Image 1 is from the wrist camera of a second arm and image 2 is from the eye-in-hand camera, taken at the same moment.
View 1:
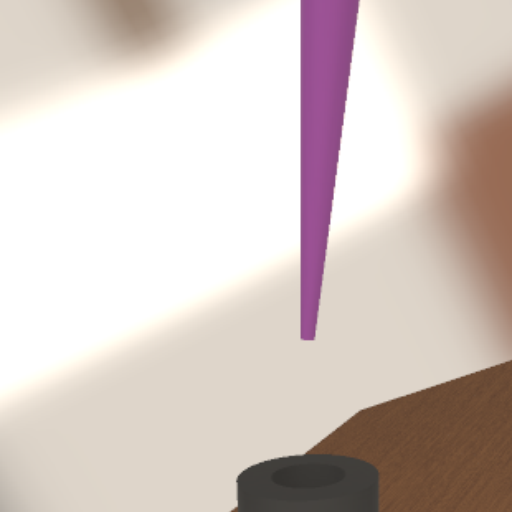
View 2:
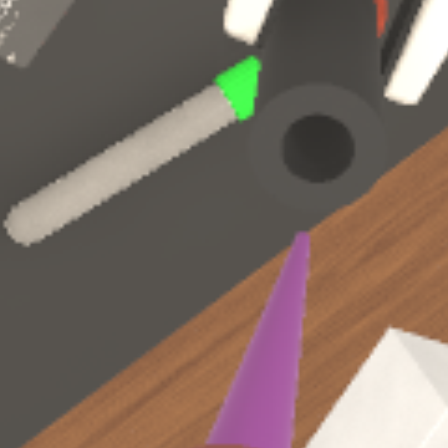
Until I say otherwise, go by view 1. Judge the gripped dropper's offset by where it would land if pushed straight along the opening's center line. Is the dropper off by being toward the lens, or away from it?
Away from the lens, 4.4 mm.

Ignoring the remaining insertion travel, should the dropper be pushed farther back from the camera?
No.

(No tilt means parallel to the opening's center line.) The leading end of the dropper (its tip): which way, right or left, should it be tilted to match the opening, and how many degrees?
Right, 5.2°

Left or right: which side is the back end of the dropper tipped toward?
Right

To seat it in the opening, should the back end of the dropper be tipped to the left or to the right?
left
